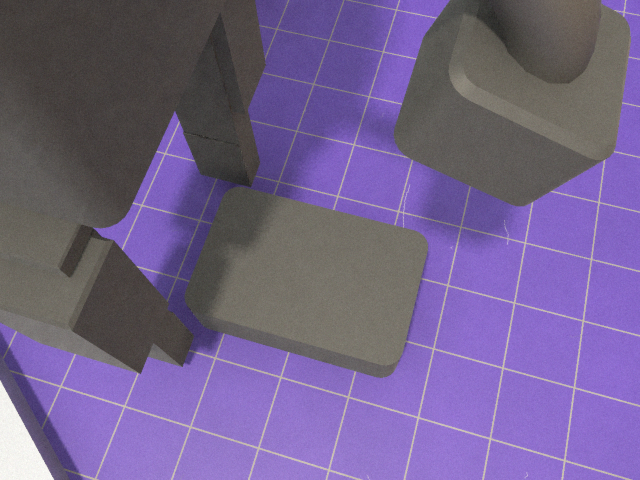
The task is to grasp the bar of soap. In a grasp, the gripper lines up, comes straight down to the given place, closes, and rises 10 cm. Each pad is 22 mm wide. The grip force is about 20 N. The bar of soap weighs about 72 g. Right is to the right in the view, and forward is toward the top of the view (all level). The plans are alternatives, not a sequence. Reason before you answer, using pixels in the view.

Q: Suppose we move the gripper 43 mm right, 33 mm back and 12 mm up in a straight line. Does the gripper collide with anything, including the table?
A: Path of the gripper's tip: (197, 250) to (306, 325)
Height above the table: 7 mm to 19 mm
After 24 mm, a finger hits the bar of soap at (292, 199).
Answer: Yes.

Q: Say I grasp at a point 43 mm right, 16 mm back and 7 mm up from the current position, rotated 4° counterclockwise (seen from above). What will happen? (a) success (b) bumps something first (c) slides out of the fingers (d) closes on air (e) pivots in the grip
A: Open fingertips: (286, 369) and (326, 206)
Their height above the table: 14 mm
Way in: clear.
The fingers overlap it by 9 mm from their tips.
Width at the pads: 51 mm
Once gripped, the pads press on it head-on.
Weight: about 72 g
Center of mass: (309, 280), 0 mm horizontally from the middle of where it's gripped
The pads can hold that.
Answer: a

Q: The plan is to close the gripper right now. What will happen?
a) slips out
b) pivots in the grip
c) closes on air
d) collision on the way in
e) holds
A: Open fingertips: (166, 327) and (225, 181)
Their height above the table: 7 mm
Way in: clear.
The fingers overlap it by 16 mm from their tips.
They meet a corner or a slope.
That's too steep for friction to hold.
Answer: a

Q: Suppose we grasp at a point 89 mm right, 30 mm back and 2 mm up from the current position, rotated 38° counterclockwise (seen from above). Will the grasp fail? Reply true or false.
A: Open fingertips: (397, 246) and (474, 405)
Their height above the table: 9 mm
Way in: a finger hits the bar of soap at (386, 237).
Answer: true

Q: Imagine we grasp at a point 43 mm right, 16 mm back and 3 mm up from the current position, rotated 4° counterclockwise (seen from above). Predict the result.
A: Open fingertips: (287, 369) and (326, 209)
Their height above the table: 10 mm
Way in: clear.
The fingers overlap it by 13 mm from their tips.
Width at the pads: 51 mm
Once gripped, the pads press on it head-on.
Weight: about 72 g
Center of mass: (309, 280), 0 mm horizontally from the middle of where it's gripped
The pads can hold that.
Answer: It's held firmly, and lifts cleanly.
